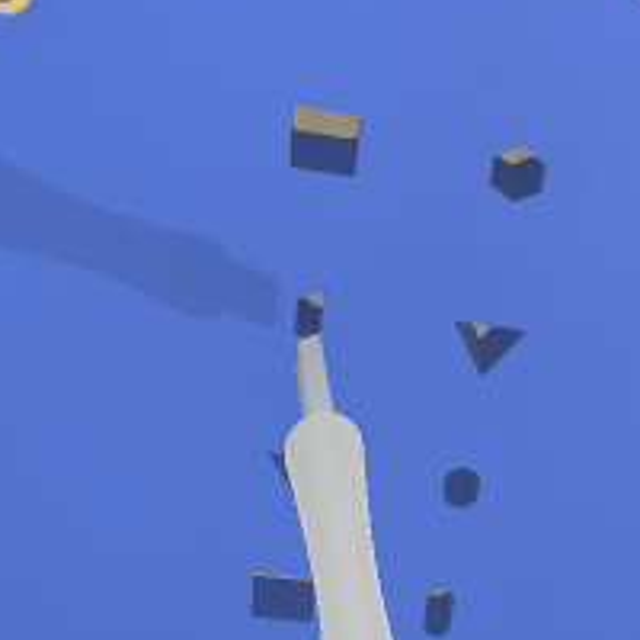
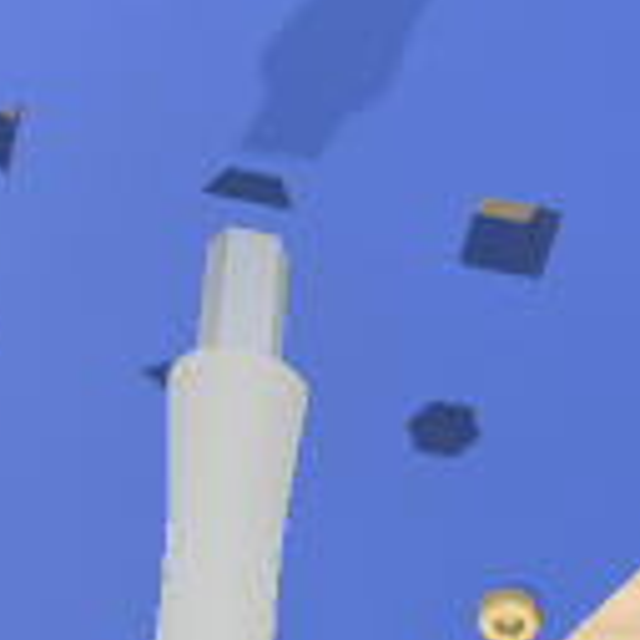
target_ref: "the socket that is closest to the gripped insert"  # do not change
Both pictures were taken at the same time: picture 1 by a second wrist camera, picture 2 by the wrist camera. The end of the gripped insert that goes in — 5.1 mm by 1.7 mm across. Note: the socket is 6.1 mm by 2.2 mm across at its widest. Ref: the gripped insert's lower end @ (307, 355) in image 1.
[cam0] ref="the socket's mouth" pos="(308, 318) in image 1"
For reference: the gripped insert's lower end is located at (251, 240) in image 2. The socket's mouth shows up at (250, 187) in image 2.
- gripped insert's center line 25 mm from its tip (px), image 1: (343, 562)
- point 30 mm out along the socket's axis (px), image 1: (290, 542)
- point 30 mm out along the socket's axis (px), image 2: (259, 504)
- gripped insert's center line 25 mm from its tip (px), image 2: (221, 560)
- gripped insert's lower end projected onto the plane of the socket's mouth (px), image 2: (250, 188)
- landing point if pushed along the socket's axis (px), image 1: (310, 318)

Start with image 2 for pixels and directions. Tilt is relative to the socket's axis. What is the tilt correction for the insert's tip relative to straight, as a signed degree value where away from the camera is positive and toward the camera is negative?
+8°

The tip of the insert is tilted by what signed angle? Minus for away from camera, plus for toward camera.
+8°

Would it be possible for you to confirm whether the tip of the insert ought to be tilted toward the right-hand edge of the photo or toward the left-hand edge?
It ought to be tilted toward the left-hand edge.

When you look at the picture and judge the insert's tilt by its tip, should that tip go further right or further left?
The tip should go further left.

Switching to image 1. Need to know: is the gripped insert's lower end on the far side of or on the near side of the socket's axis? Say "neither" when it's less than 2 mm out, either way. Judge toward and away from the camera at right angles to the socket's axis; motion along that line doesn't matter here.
neither
